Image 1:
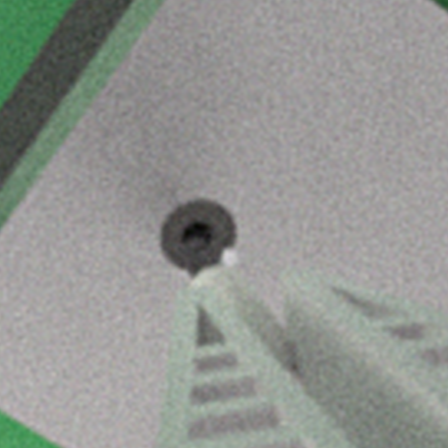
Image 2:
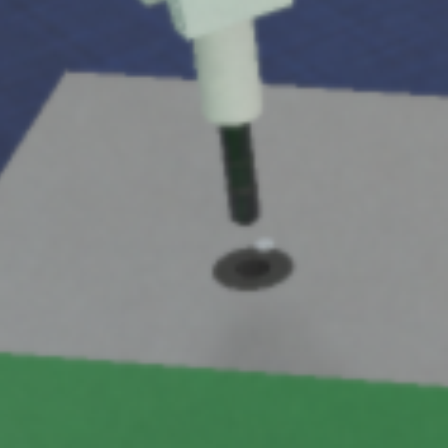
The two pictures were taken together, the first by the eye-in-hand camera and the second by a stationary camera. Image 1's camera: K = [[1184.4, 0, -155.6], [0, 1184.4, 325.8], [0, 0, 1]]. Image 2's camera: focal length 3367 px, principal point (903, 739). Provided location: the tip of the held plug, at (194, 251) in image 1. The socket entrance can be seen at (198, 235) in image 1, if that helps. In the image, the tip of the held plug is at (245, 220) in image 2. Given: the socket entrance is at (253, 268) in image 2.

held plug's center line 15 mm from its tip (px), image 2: (231, 101)
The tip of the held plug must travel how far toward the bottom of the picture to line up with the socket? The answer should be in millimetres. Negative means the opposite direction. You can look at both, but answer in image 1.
0.5
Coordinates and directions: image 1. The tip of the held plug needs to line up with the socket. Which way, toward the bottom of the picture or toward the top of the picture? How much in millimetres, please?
down, 0.5 mm
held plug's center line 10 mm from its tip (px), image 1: (212, 281)
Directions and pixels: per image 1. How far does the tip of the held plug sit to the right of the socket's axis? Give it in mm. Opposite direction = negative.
-2.0
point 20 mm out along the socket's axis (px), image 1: (234, 291)
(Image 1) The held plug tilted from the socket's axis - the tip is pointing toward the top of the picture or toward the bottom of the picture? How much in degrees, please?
up, 1°
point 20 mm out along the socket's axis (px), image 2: (231, 115)
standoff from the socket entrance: 7.7 mm
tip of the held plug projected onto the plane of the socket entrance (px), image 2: (254, 278)
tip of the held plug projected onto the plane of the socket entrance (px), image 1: (182, 231)
